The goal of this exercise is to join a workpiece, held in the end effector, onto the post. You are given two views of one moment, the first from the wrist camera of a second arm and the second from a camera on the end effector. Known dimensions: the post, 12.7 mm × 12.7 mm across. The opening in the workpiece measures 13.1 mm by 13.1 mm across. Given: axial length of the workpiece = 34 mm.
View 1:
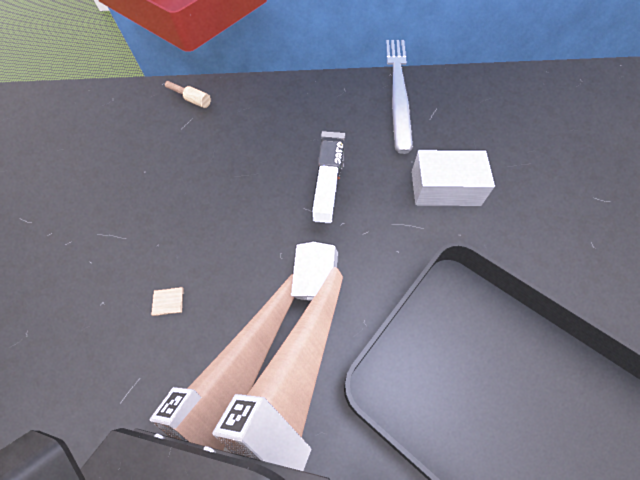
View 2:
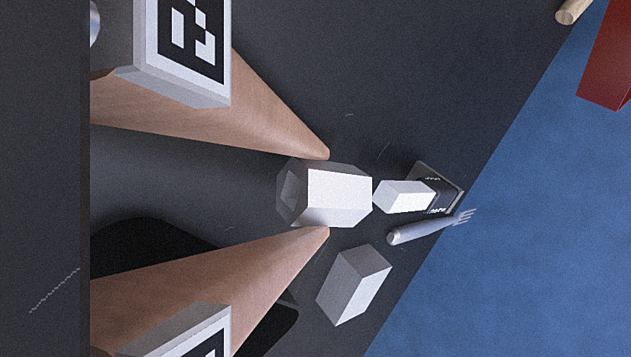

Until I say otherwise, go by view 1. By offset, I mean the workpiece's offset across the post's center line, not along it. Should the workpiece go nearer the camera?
Yes

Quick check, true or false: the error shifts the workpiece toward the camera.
False

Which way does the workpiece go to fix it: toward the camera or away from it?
Toward the camera, 1.8 mm.

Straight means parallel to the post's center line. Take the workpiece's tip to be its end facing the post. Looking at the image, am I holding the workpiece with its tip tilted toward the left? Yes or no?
Yes

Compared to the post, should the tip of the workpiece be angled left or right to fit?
Right.

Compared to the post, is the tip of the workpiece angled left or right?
Left.

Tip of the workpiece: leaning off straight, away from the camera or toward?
Toward

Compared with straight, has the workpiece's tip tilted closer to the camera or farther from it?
Closer to the camera.

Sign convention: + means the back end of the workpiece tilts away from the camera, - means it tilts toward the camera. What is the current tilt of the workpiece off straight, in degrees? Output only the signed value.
+11
